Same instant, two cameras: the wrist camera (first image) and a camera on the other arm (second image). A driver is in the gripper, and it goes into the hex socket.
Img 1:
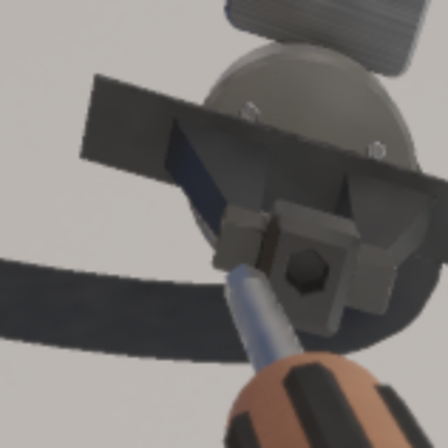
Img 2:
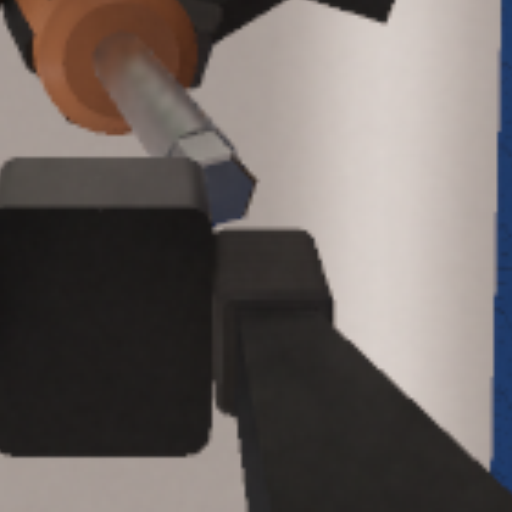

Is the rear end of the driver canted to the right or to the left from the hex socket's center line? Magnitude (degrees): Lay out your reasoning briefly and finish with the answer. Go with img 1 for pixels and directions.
Leading end at [244, 284]
50 mm back along its center line: [287, 381]
If it were straight, that would be at [232, 368]
The difference has a component of 54.0 px to the right
At about 7.32 px/mm, that's 54.0 / 7.32 = 7.4 mm
Its rear end leans asin(7.4 / 50) = 9° that way, so its leading end points to the left
So: Right, 9 degrees
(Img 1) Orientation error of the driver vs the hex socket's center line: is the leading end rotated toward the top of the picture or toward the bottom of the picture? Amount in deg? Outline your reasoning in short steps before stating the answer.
Leading end at [244, 284]
50 mm back along its center line: [287, 381]
If it were straight, that would be at [232, 368]
The difference has a component of 15.3 px toward the bottom of the picture
At about 7.06 px/mm, that's 15.3 / 7.06 = 2.2 mm
Its rear end leans asin(2.2 / 50) = 3° that way, so its leading end points toward the top of the picture
So: Up, 3 degrees
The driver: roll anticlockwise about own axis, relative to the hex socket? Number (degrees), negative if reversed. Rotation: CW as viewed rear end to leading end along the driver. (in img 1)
17
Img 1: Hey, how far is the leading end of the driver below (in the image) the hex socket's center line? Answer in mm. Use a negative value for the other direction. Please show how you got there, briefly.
Leading end at [244, 284], hex socket at [306, 273]
Gap along the axis ≈ 20.7 mm
Pushed straight in, it lands at [248, 259]
Its miss has a component of 15.2 px toward the top of the picture
Scale that way ≈ 5.44 px/mm
Offset = 15.2 / 5.44 = 2.8 mm
So: -2.8
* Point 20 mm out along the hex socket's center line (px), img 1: [307, 298]
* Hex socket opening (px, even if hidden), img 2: [103, 250]
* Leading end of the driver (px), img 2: [220, 191]
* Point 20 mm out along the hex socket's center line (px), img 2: [107, 189]
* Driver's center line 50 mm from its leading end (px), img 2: [141, 87]
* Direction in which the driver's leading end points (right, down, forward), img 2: [0.15, 0.33, -0.93]
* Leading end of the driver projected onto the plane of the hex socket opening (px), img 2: [230, 254]
